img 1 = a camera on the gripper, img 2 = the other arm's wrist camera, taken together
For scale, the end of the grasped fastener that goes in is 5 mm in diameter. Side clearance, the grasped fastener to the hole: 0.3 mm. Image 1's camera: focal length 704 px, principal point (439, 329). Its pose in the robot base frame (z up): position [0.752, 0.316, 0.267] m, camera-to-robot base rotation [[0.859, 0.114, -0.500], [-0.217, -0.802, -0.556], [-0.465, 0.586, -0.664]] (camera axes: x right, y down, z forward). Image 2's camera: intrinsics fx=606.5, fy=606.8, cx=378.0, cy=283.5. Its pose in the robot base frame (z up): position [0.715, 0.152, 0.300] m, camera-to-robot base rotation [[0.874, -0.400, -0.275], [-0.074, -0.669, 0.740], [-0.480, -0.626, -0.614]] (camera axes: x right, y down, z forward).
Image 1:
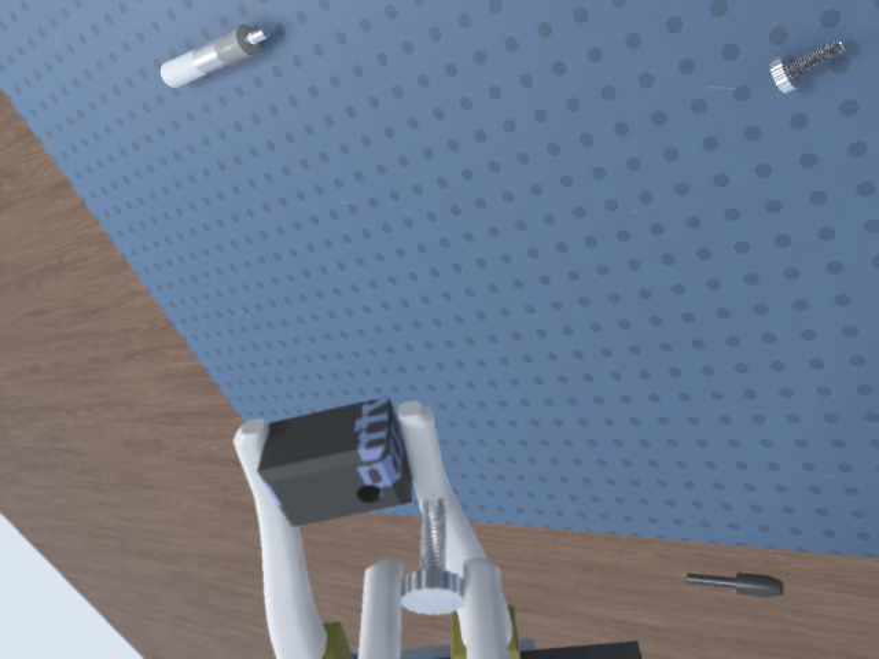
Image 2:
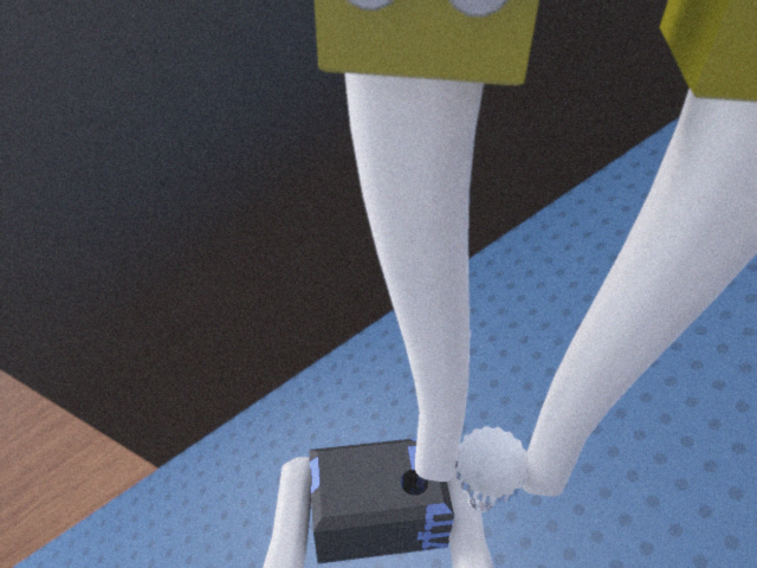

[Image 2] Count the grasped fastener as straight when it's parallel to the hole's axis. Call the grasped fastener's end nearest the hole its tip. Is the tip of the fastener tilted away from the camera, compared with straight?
Yes
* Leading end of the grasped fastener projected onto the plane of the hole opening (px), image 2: (480, 500)
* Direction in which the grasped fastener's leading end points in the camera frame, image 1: [0.01, -0.72, 0.69]
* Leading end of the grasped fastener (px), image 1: (434, 501)
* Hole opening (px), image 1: (370, 494)
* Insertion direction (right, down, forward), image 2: [-0.01, 0.73, 0.68]
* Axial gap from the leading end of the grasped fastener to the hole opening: 0.5 mm
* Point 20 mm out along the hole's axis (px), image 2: (420, 423)
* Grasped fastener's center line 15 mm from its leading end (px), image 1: (433, 572)
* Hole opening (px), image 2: (414, 482)
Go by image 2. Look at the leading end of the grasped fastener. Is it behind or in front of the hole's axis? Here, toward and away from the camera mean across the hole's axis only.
In front
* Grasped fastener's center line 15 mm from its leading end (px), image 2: (488, 472)
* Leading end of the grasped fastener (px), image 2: (480, 499)
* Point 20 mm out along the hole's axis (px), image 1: (363, 579)
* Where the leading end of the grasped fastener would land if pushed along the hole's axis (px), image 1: (434, 499)
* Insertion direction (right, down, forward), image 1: [-0.02, -0.58, 0.82]
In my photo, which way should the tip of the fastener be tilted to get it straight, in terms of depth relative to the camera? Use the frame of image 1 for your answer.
Away from the camera
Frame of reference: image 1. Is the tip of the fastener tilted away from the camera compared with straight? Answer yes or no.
no
